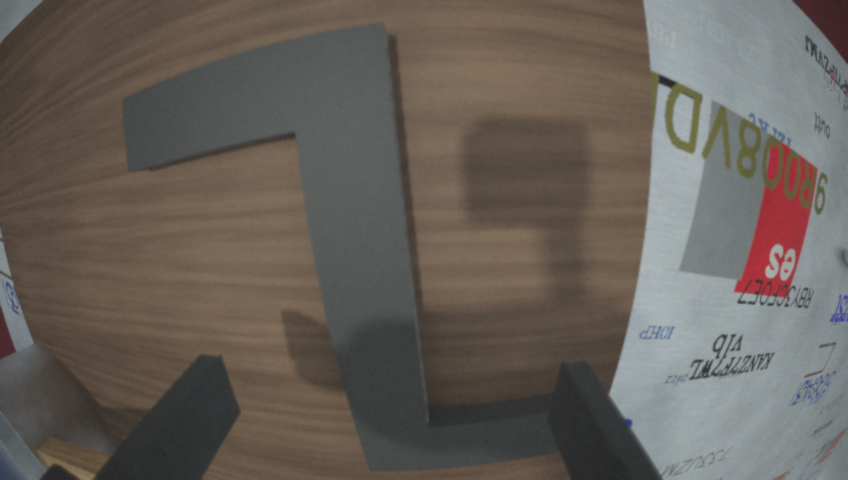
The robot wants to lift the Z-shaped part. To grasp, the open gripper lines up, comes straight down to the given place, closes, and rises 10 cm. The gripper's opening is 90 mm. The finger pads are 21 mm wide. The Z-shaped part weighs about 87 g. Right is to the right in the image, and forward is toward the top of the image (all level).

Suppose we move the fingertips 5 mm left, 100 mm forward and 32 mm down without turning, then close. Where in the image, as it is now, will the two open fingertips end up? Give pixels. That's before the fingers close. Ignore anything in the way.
[235, 41] and [523, 25]

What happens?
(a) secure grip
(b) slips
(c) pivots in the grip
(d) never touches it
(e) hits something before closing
e
